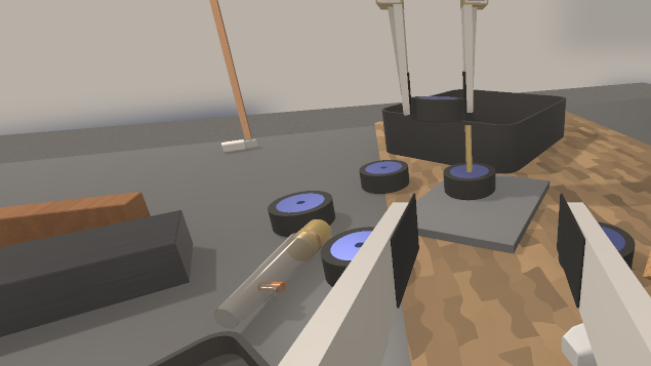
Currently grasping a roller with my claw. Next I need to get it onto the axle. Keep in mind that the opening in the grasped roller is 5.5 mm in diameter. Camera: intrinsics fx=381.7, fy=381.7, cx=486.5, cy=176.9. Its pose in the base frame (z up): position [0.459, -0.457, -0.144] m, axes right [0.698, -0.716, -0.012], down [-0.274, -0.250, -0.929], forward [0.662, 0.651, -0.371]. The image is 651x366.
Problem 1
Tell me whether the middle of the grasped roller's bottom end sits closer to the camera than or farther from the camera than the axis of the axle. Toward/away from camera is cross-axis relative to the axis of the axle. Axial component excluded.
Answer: farther

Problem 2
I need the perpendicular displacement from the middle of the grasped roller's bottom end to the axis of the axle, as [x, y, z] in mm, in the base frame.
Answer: [8.4, -24.3, 0.0]

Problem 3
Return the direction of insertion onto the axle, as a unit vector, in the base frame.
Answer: [0.00, 0.00, -1.00]

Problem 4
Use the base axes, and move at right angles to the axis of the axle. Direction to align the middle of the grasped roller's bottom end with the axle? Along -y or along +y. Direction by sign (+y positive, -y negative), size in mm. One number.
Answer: -24.3

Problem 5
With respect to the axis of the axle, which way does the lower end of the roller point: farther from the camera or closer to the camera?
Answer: closer

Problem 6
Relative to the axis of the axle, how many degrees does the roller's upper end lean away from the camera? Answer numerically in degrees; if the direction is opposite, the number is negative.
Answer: 6.0

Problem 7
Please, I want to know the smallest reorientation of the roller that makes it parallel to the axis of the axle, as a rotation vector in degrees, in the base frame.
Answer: [3, -6, 0]

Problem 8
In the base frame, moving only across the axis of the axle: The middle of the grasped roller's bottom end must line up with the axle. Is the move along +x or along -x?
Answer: +x
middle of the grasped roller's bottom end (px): (438, 119)
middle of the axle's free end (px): (467, 125)
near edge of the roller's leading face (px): (437, 122)
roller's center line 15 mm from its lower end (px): (438, 99)
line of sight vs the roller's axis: 83.0°
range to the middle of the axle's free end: 28.7 cm
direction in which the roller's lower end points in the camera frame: [-0.03, 0.96, 0.27]
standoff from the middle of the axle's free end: 2.8 mm
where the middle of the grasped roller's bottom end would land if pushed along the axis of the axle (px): (438, 122)
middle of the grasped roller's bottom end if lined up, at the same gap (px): (467, 122)
